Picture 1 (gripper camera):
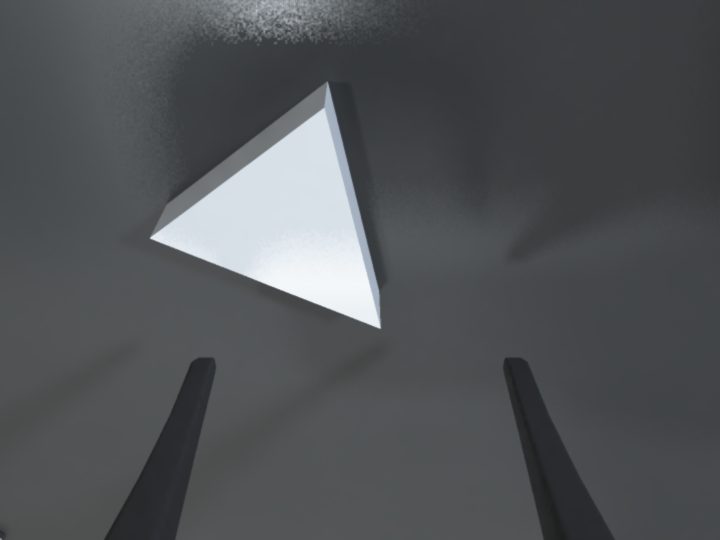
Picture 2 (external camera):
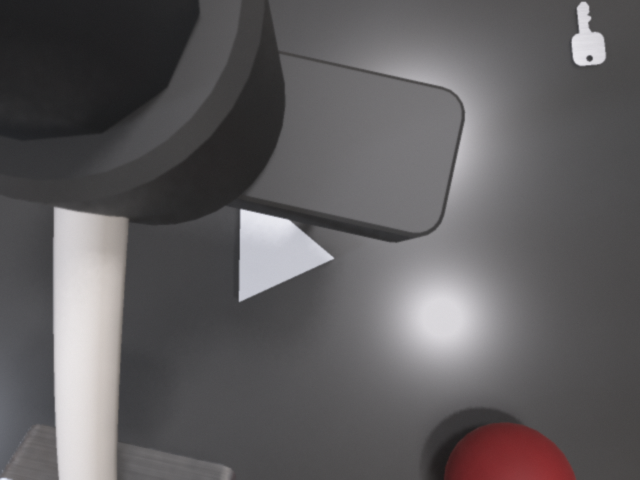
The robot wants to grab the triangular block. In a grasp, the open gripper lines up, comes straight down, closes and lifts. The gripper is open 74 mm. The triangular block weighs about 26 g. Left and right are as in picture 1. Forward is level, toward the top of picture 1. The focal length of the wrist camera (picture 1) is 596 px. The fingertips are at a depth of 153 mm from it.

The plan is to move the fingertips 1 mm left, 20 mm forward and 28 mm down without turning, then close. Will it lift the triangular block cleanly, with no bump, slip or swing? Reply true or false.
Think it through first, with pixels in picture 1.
Open fingertips: [221, 238] and [490, 238]
Their height above the table: 7 mm
Way in: a finger hits the triangular block at [215, 262].
Answer: false

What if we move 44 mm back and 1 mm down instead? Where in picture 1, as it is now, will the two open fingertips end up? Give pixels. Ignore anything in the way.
[237, 464] and [482, 464]
